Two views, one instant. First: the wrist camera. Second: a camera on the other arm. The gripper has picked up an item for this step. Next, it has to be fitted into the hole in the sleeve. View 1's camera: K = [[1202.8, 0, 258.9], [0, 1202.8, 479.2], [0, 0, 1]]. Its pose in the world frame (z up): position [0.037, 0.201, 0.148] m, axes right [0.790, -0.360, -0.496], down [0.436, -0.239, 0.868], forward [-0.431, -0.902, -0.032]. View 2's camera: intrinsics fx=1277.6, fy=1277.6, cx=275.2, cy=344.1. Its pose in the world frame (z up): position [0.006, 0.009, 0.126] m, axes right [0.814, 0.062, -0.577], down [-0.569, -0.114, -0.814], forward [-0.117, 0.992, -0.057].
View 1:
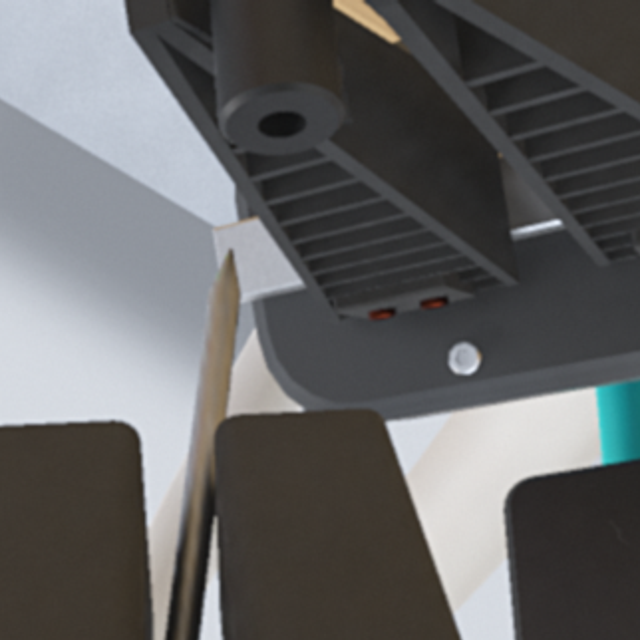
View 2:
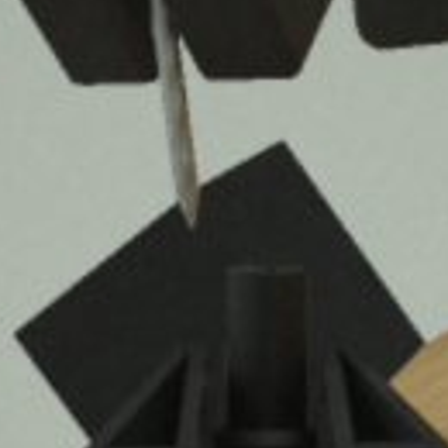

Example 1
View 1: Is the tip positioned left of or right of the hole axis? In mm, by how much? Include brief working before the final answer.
Tip at (230, 249), hole at (282, 124)
Gap along the axis ≈ 4.2 mm
Pushed straight in, it lands at (226, 196)
Its miss has a component of 60.4 px left
Scale that way ≈ 14.78 px/mm
Offset = 60.4 / 14.78 = 4.1 mm
Final answer: Left, 4.1 mm
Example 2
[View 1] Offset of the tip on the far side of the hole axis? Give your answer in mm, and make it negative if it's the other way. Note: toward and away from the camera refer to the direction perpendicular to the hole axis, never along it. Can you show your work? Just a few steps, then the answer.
View 1: tip at (230, 249), hole at (282, 124)
View 2: tip at (192, 228), hole at (267, 268)
Let g be the gap along the axis, d the offset away from view 1's camera, and s the offset to the right in view 1
s ≈ -4.1 mm
In view 1 it looks 8.0 mm out along the axis: 0.85 g + 0.53 d + 0.02 s = 8.0
In view 2 it looks 3.7 mm out along the axis: 1.0 g - 0.07 d - 0.03 s = 3.7
Solving: g = 4.2 mm, d = 8.6 mm
Final answer: 8.6
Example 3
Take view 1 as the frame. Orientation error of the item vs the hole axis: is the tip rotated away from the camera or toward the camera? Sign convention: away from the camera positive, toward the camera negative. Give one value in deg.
2
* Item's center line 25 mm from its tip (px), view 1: (187, 598)
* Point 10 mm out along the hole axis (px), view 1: (294, 267)
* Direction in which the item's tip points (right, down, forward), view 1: [0.10, -0.95, 0.29]
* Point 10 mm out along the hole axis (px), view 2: (268, 167)
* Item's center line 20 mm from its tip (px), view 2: (163, 16)
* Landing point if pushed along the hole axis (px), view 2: (192, 272)
